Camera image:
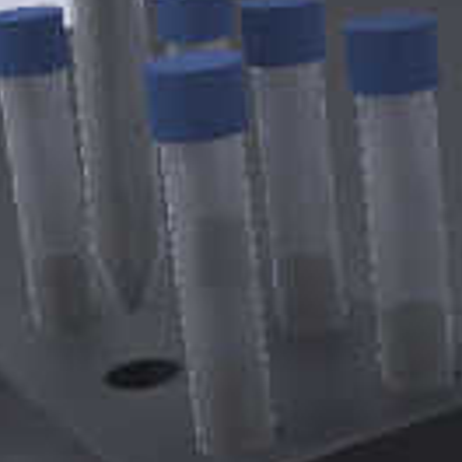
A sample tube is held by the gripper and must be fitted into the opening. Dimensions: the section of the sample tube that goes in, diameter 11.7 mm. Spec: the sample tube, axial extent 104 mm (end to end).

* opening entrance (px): (143, 373)
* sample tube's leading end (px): (133, 314)
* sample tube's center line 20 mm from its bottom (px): (123, 196)
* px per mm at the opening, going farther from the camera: 2.3
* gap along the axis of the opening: 10.7 mm
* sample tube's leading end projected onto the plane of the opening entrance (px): (141, 374)
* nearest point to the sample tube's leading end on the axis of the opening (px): (135, 314)
